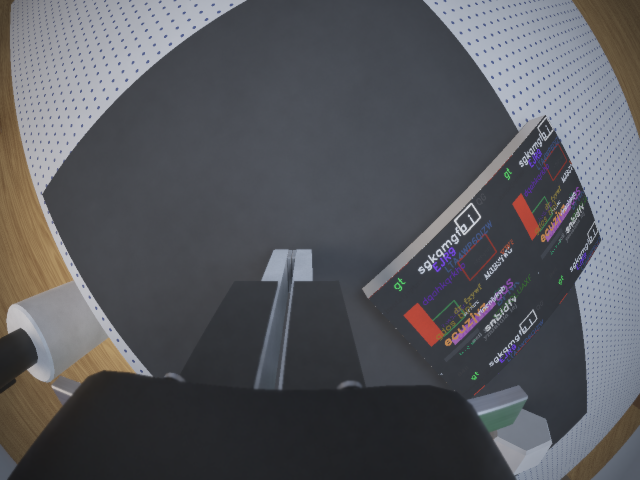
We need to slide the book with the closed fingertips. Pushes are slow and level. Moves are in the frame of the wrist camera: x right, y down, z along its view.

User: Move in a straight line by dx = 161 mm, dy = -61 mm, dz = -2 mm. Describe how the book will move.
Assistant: It slides, and turns clockwise by about 10° (seen from above).
